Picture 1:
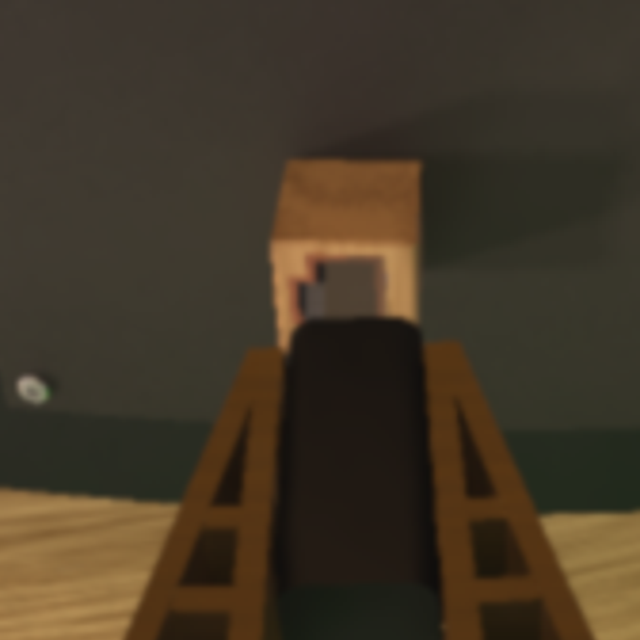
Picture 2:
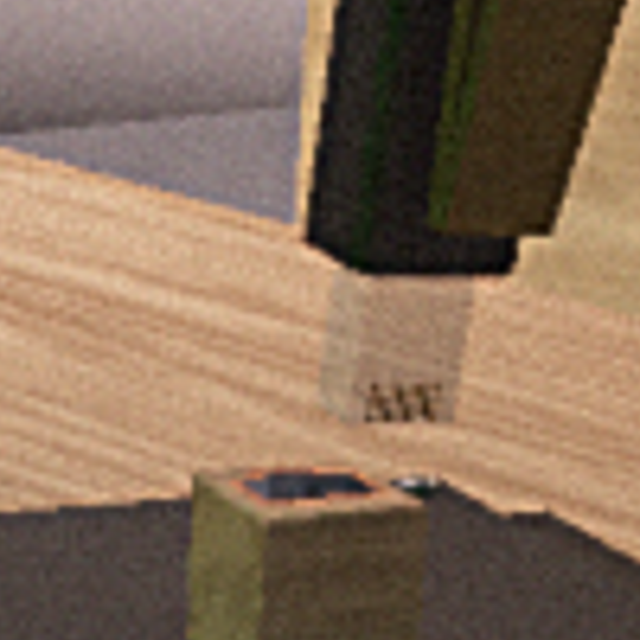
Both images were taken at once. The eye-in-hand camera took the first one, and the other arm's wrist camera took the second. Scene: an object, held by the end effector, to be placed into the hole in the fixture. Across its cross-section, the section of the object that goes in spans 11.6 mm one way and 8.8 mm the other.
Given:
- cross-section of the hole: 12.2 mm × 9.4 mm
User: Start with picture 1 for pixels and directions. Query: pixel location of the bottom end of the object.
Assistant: (359, 299)

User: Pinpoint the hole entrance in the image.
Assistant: (346, 301)

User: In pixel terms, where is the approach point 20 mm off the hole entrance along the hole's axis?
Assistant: (333, 420)

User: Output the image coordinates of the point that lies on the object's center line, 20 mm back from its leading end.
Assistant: (359, 417)

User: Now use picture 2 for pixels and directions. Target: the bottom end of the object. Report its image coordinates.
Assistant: (383, 415)

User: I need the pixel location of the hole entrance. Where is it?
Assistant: (309, 487)

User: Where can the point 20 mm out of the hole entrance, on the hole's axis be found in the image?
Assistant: (321, 280)

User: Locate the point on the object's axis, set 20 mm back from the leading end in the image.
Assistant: (416, 206)

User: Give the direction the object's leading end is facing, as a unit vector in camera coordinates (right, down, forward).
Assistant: [-0.14, 0.88, 0.45]

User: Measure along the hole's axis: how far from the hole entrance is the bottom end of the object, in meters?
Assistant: 0.007 m

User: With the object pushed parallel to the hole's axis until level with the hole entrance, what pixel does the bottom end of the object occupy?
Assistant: (378, 489)

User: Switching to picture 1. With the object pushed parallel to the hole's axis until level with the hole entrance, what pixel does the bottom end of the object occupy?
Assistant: (363, 259)

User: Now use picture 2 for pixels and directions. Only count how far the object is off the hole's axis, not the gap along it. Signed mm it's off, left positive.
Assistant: -7 mm

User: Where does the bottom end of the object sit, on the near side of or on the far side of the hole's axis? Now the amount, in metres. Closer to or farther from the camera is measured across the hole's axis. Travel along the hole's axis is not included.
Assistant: 0.001 m to the far side

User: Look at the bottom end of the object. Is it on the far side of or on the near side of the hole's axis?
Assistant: far side

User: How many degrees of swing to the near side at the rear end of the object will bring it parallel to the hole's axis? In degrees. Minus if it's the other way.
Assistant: -1

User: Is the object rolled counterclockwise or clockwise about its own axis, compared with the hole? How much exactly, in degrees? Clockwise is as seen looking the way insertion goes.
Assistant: 2° counterclockwise

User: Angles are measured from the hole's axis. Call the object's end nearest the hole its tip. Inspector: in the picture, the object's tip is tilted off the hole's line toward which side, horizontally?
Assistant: Left

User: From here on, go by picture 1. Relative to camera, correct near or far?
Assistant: Far
